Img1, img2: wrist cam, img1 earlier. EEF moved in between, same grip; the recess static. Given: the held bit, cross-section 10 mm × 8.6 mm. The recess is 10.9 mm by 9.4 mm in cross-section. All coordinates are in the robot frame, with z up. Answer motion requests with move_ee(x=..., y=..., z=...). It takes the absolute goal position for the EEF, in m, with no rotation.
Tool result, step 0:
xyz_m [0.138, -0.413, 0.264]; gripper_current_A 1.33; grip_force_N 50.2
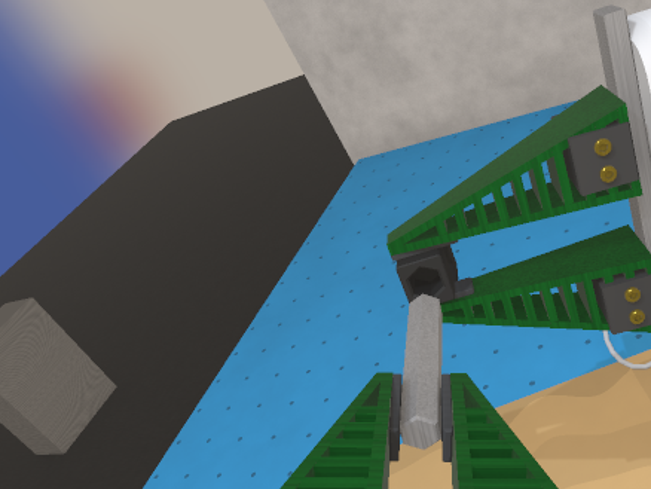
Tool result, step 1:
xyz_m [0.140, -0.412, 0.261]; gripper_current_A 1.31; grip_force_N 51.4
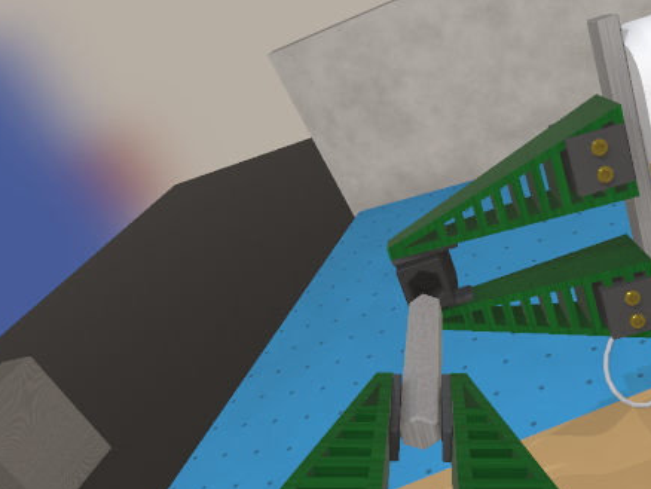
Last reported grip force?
51.4 N
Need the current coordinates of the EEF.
[0.140, -0.412, 0.261]
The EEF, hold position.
move_ee(x=0.140, y=-0.412, z=0.261)
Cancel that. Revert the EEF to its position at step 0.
move_ee(x=0.138, y=-0.413, z=0.264)
